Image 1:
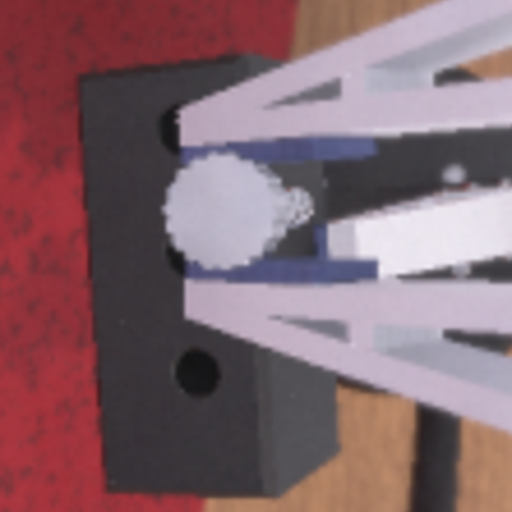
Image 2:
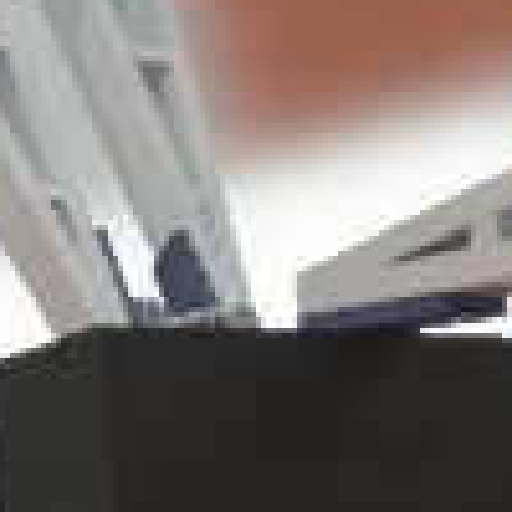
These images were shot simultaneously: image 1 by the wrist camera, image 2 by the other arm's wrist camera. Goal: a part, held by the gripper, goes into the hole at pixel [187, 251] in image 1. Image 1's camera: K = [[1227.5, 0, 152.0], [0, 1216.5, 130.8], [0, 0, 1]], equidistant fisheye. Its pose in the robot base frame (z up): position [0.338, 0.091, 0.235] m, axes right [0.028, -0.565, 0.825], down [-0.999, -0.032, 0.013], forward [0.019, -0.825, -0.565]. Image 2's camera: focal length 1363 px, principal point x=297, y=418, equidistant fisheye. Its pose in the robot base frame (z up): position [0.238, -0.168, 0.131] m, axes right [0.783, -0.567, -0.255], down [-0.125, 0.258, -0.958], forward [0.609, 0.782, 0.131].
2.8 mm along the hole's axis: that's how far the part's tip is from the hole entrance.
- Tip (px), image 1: x=293, y=206
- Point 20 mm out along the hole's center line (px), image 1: x=117, y=262
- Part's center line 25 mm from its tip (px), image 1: x=227, y=211
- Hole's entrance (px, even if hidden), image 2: x=234, y=455
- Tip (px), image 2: x=245, y=323
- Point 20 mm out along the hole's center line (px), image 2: x=145, y=467
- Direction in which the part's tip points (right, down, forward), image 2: [0.60, -0.05, -0.80]
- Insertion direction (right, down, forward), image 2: [0.60, -0.10, -0.79]
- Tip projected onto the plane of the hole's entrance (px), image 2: x=259, y=319
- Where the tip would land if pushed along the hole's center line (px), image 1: x=300, y=206
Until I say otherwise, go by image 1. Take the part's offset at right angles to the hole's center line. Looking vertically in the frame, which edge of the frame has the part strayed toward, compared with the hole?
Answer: The top edge
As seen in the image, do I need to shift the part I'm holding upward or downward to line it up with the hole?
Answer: downward
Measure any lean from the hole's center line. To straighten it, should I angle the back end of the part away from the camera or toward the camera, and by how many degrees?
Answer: Away from the camera, 3 degrees
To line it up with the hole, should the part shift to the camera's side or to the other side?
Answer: the other side
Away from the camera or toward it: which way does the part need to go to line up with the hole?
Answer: away
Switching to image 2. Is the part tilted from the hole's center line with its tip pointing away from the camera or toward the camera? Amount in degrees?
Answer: Unclear from this view: somewhere between 20° toward and 22° away. I'd look again from closer, or from another side.
